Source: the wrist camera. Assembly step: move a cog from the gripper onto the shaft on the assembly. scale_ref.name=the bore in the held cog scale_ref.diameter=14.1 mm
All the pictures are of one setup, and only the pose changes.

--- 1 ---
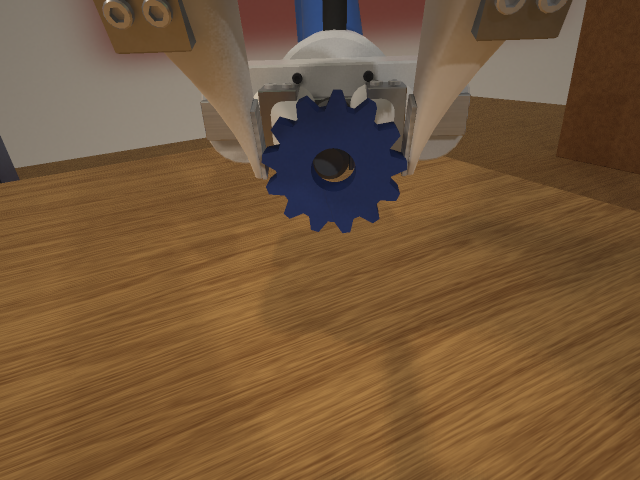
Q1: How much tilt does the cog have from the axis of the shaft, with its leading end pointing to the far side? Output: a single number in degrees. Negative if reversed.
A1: 0

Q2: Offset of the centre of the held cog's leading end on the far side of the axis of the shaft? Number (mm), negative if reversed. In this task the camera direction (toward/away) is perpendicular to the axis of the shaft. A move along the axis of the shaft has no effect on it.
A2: -0.6

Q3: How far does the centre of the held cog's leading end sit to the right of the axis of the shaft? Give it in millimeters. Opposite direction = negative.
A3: +1.8

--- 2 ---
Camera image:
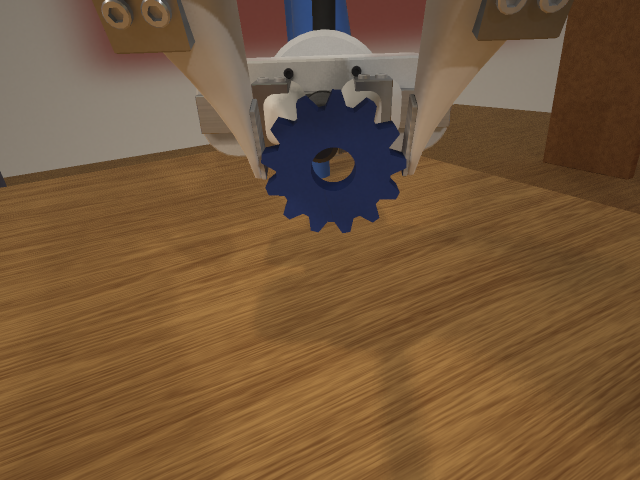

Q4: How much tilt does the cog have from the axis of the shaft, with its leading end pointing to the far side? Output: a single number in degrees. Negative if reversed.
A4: 0

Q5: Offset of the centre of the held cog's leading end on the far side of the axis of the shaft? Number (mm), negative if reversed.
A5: +2.1

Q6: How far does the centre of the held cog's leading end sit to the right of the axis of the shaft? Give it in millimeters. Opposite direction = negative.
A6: +4.9

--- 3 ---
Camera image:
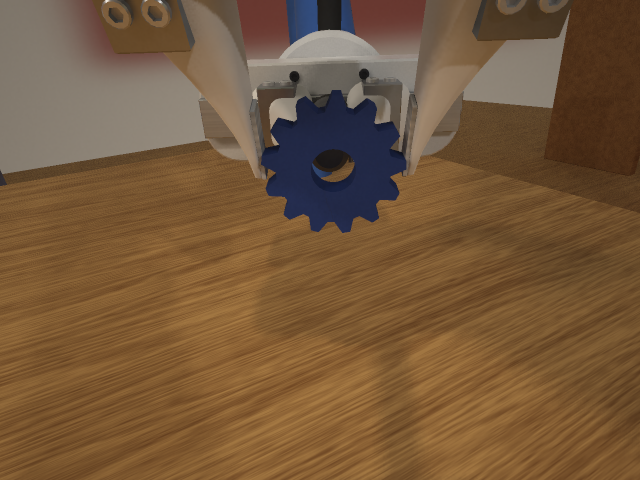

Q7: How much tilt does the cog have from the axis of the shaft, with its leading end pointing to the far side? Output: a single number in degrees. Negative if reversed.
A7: -2

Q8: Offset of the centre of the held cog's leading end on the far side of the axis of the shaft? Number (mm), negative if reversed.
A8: +0.7

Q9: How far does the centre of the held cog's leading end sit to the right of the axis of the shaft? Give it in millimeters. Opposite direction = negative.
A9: +1.4

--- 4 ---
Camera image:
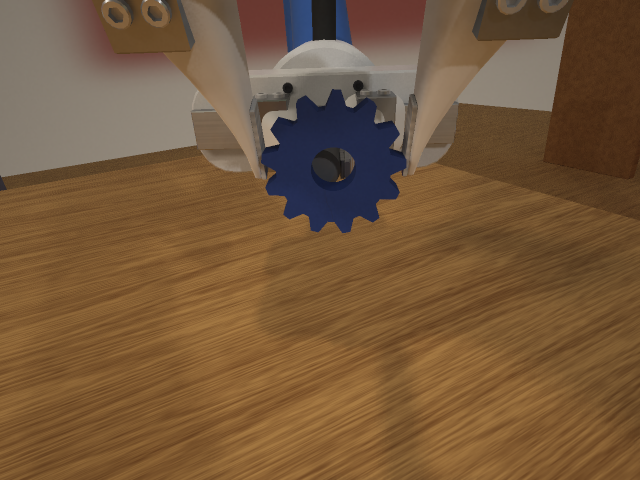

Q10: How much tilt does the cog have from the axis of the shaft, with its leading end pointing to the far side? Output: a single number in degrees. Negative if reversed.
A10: 0

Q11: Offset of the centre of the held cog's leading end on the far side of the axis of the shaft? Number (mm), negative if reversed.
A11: -3.6

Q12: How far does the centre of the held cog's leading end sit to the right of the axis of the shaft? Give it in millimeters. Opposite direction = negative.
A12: +4.2

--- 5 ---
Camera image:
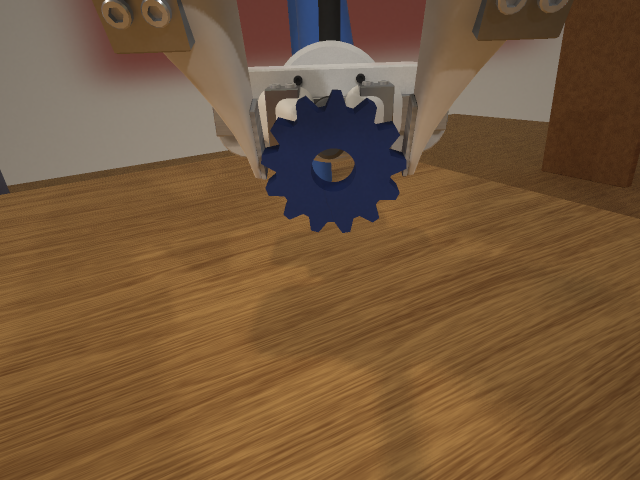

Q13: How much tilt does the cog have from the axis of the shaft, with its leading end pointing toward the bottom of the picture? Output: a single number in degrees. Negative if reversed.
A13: -3

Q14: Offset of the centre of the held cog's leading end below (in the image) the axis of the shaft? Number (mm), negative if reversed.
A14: -0.4

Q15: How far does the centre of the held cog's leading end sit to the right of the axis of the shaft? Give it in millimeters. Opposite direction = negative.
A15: +1.5

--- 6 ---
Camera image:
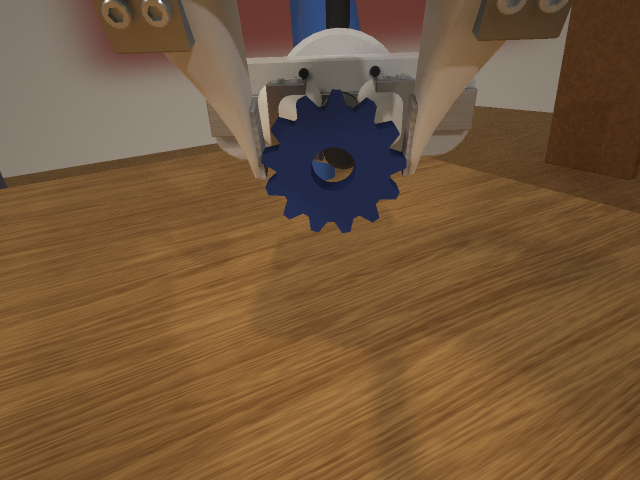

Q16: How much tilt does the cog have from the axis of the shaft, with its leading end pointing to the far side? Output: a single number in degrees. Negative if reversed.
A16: 0

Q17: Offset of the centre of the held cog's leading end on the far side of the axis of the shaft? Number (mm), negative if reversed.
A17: +2.9

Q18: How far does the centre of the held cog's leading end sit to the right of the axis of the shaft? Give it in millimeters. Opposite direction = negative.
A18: -3.6
